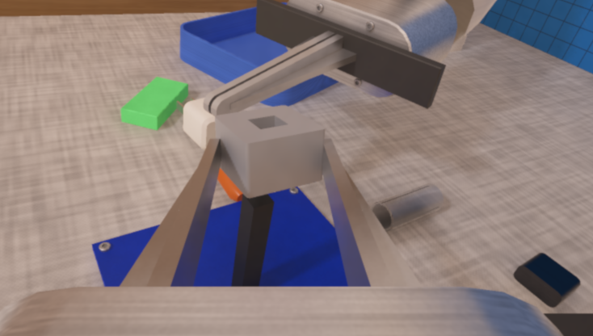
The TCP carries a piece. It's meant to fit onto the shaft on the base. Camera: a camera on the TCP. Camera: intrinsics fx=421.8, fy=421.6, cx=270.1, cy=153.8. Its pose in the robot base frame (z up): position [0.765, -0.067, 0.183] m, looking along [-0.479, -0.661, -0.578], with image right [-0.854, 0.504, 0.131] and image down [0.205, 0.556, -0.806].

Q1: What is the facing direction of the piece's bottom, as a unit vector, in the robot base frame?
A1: [-0.01, 0.24, -0.97]
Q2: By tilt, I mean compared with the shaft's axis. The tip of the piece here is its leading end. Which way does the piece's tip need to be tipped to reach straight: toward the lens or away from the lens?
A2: Away from the lens, by 11°.
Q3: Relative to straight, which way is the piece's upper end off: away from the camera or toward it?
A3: Its upper end is off away from the camera.
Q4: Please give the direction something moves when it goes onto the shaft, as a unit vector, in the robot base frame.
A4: [0.00, 0.00, -1.00]
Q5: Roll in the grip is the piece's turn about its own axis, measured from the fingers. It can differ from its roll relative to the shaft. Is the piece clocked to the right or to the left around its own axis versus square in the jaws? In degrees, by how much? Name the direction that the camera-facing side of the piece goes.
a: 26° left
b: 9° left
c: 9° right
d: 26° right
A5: d
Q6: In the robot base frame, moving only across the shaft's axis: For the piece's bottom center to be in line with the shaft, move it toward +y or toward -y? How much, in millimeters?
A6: -y, 3.9 mm
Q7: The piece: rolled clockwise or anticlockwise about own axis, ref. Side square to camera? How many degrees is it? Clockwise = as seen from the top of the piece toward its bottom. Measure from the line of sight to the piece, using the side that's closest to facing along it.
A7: Anticlockwise, 26°
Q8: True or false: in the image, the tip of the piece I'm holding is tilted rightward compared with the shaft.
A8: True
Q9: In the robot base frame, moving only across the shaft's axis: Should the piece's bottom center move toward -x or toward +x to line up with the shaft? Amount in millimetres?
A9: -x, 0.2 mm
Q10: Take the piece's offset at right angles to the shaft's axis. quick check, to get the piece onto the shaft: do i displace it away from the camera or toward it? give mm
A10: away from the camera, 3.3 mm
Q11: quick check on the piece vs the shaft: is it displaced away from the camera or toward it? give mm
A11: toward the camera, 3.3 mm
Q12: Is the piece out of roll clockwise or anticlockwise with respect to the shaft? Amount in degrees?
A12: Clockwise, 5°
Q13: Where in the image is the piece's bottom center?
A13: [268, 172]
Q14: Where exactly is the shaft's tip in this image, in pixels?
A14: [258, 197]
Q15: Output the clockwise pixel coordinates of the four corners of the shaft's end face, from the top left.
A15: [242, 193], [262, 187], [274, 202], [253, 208]
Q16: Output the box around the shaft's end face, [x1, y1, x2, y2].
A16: [242, 187, 274, 208]
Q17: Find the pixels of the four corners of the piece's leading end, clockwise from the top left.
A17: [216, 164], [284, 150], [323, 180], [247, 199]
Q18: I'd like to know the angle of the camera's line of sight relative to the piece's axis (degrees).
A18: 63°
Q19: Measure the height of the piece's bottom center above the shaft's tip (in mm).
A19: 16.4 mm
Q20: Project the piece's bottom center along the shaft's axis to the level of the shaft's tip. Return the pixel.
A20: [262, 203]
